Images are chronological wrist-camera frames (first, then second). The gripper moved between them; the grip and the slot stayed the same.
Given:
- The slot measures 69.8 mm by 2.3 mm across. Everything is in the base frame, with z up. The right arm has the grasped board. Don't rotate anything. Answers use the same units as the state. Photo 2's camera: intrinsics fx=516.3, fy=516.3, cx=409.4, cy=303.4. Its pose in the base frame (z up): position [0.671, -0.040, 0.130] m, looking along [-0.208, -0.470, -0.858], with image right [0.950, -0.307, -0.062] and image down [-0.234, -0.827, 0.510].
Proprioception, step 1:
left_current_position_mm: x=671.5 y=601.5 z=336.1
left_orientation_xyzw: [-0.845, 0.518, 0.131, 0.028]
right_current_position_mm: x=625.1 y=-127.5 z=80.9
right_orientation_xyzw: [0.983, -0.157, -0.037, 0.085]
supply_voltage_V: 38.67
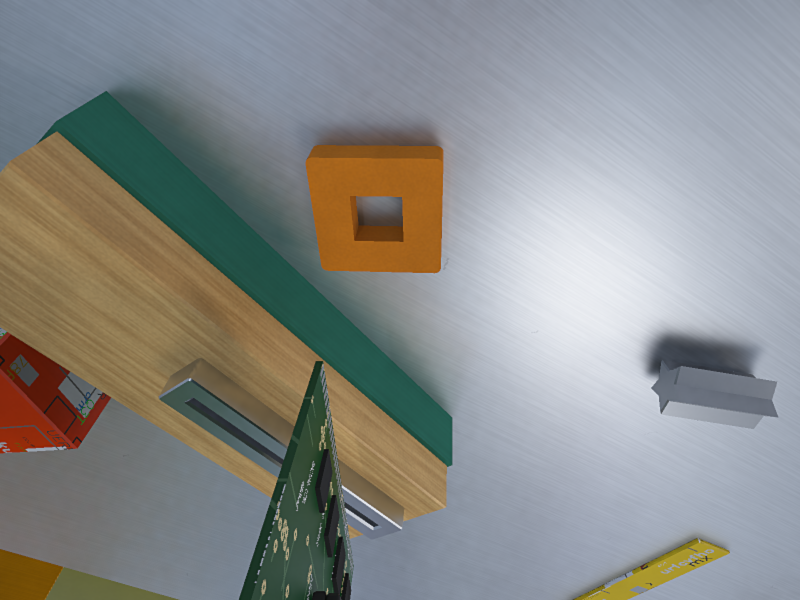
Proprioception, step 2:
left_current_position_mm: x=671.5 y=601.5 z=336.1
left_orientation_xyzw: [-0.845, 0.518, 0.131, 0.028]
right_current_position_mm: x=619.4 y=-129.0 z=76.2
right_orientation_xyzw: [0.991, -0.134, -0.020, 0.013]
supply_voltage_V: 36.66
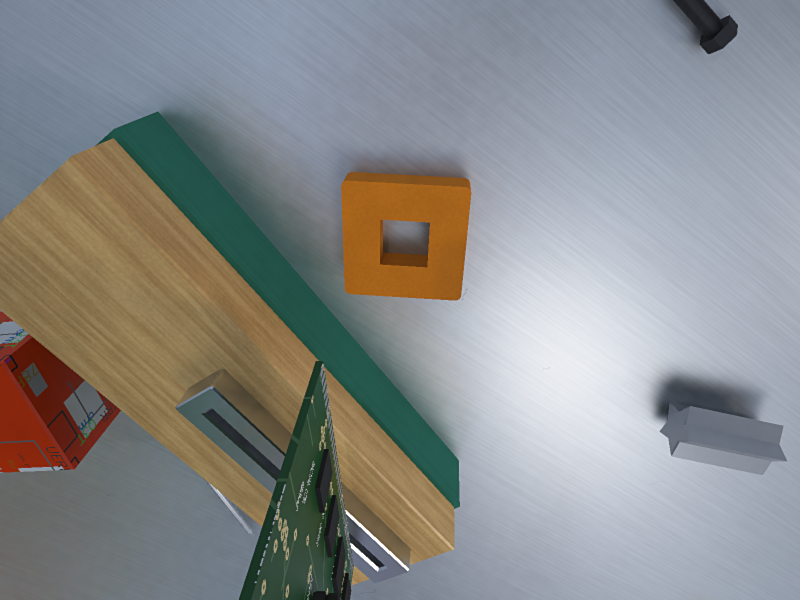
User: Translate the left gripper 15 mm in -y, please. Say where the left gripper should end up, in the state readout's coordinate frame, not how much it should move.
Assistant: x=671.5 y=586.5 z=336.1

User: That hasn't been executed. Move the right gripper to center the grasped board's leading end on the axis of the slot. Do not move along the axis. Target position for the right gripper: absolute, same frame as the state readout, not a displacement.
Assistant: x=606.2 y=-137.0 z=76.2
